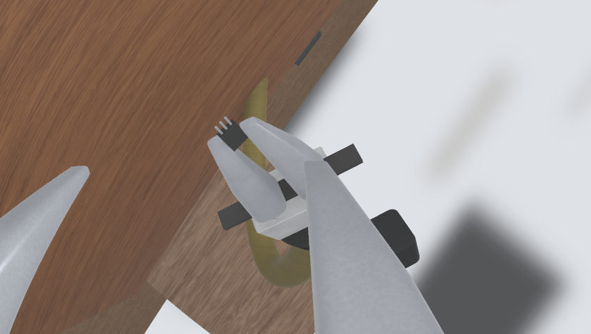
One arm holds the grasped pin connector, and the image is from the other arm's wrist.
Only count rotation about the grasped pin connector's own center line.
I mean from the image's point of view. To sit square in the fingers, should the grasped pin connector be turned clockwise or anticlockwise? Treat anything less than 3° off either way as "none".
clockwise
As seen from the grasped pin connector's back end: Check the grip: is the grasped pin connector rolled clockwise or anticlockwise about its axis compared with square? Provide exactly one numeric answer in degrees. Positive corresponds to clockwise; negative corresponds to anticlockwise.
21
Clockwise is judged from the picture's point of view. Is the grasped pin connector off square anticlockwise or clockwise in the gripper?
anticlockwise
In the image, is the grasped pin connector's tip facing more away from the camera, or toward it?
toward
